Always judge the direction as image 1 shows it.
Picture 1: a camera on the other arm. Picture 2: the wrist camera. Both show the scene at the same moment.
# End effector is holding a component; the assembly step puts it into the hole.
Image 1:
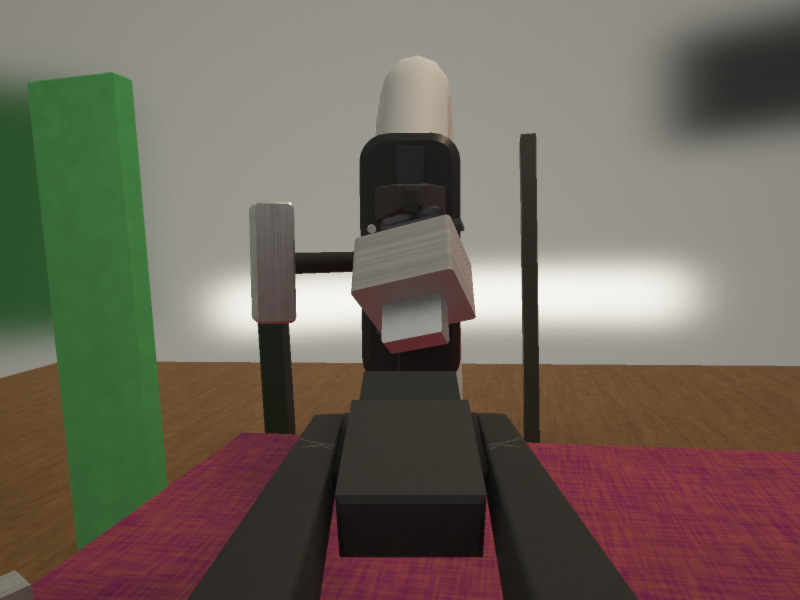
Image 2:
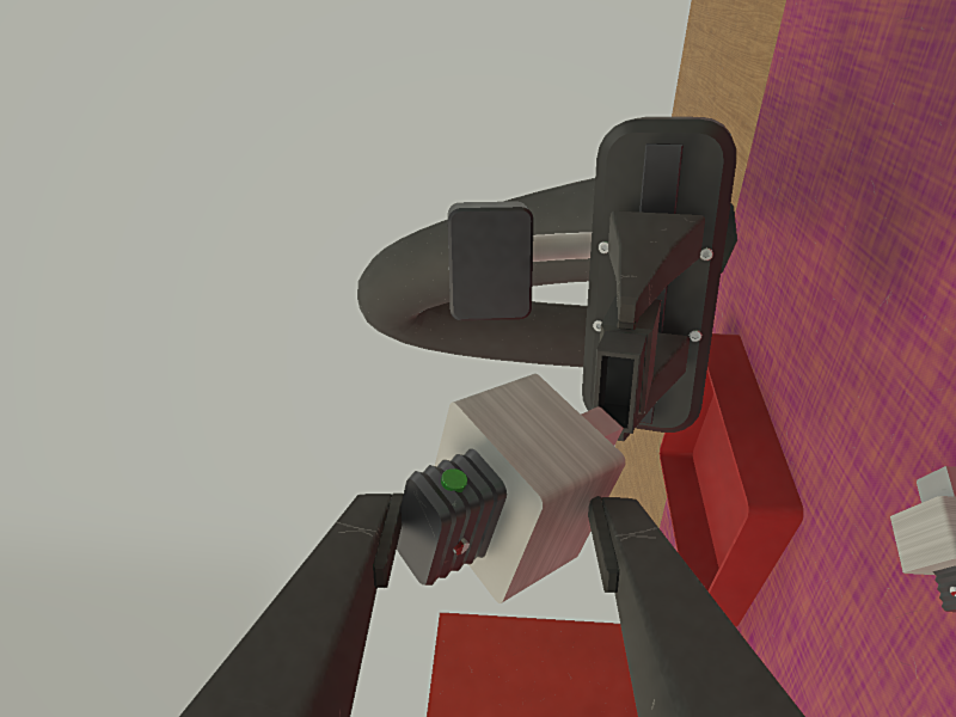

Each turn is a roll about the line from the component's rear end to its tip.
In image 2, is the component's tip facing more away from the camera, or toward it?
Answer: away
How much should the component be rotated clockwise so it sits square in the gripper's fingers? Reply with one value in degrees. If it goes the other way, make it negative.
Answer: +20
